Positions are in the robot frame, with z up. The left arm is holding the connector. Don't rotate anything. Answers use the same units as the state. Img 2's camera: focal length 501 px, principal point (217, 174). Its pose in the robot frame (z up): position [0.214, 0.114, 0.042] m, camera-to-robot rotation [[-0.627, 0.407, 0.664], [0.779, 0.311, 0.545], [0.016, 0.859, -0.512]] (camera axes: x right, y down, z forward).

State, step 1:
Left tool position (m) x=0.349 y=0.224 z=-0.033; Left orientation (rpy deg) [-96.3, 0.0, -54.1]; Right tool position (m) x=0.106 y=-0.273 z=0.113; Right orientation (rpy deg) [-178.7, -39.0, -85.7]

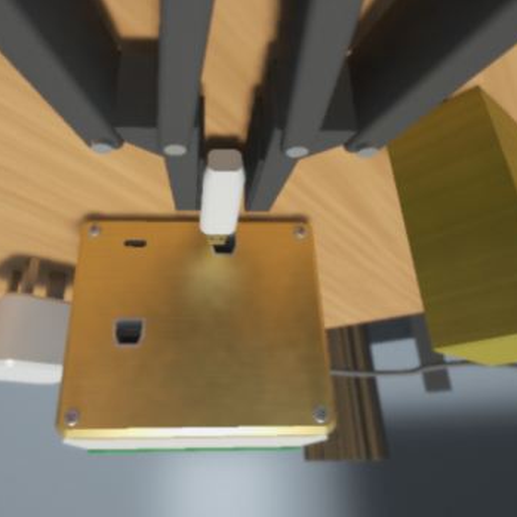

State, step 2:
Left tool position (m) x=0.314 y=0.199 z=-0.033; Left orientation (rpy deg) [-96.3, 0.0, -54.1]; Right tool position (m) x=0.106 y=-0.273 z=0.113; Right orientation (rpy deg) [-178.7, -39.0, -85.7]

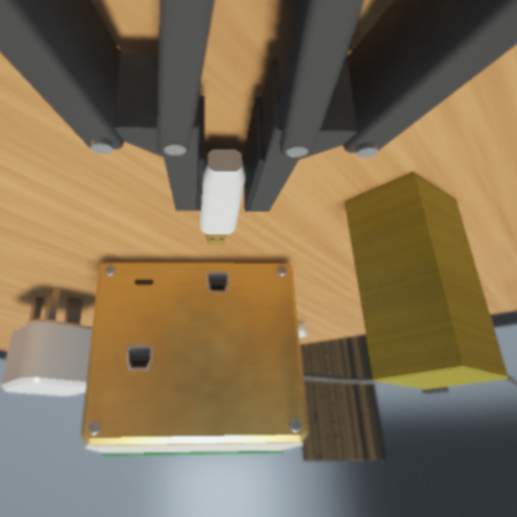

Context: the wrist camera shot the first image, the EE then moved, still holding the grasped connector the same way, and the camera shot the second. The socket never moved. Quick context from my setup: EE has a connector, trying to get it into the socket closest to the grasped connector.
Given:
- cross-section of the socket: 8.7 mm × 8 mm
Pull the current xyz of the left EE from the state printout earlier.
x=0.314 y=0.199 z=-0.033
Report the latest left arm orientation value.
[-96.3, 0.0, -54.1]
